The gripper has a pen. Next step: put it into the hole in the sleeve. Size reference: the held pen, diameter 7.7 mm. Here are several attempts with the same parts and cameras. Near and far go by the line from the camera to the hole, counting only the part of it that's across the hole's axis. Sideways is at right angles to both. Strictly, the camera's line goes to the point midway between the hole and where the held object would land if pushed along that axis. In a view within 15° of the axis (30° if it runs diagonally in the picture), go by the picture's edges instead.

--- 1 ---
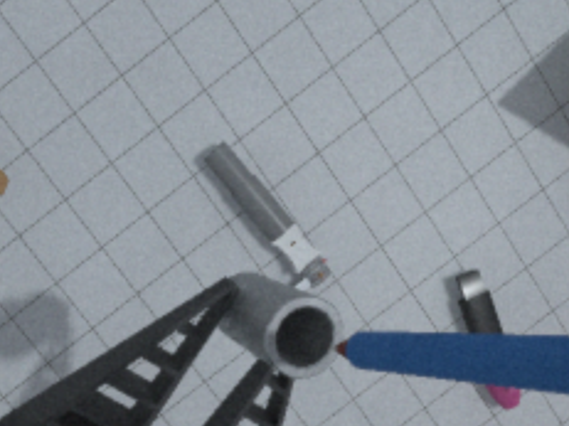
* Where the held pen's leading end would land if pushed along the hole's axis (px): (314, 338)

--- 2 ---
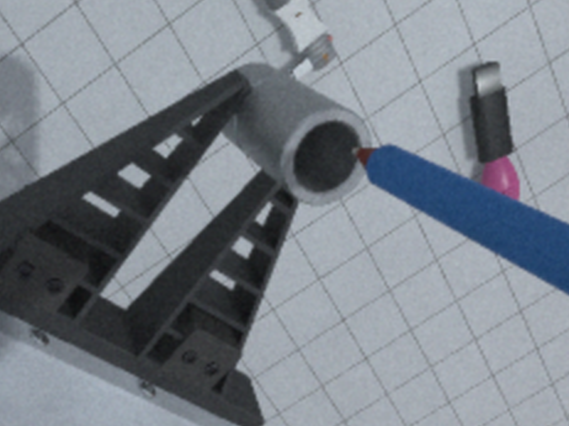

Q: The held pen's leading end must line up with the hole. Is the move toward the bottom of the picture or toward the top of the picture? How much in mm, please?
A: Down, 4.1 mm

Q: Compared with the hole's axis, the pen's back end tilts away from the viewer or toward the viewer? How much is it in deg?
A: Toward, 3°
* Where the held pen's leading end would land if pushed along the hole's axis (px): (353, 149)

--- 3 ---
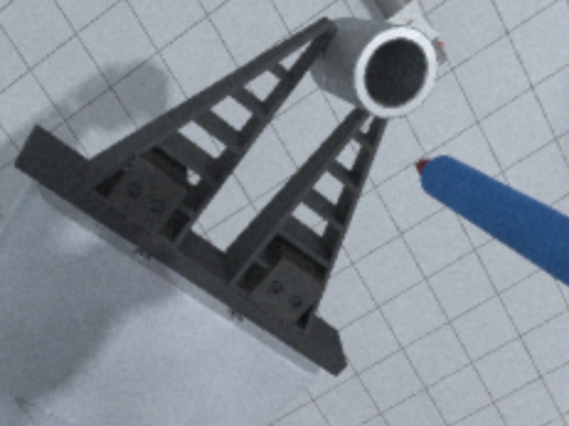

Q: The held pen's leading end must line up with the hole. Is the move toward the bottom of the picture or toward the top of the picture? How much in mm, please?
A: Up, 14.0 mm

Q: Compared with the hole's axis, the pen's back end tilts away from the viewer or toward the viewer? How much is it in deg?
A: 0°
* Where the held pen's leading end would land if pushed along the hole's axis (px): (374, 138)

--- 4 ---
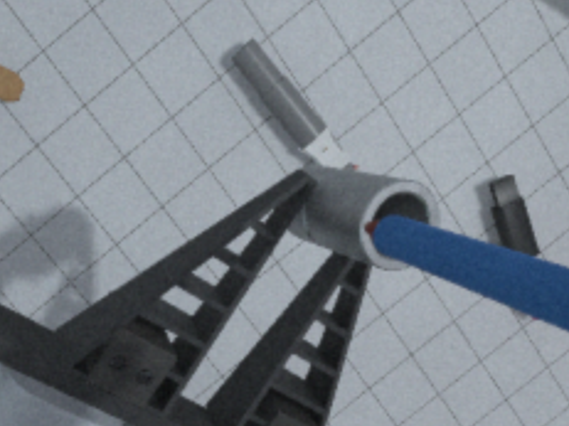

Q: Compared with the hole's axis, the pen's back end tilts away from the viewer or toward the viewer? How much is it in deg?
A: Toward, 4°
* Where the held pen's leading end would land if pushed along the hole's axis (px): (359, 223)

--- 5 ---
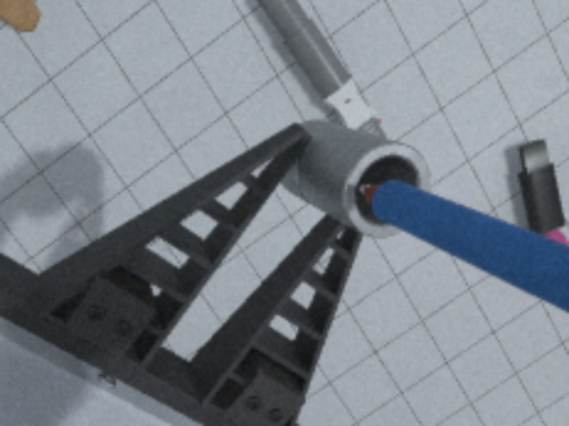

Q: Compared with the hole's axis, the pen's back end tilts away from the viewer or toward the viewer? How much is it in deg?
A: 0°
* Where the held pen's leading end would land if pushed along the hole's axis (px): (360, 187)

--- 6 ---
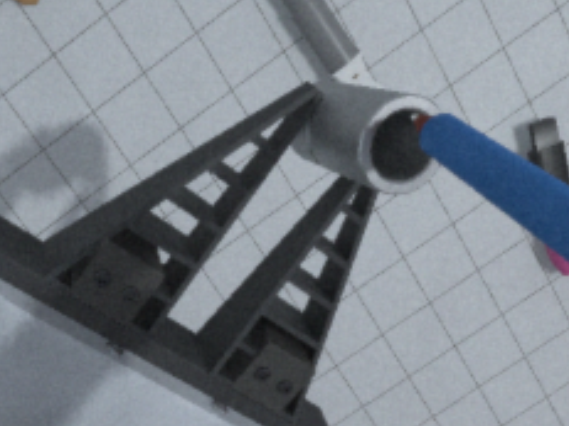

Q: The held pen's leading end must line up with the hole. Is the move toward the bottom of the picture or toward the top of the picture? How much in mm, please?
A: Down, 5.7 mm

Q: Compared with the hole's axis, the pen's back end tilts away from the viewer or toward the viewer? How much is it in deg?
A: Toward, 4°
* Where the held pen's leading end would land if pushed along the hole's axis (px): (413, 116)
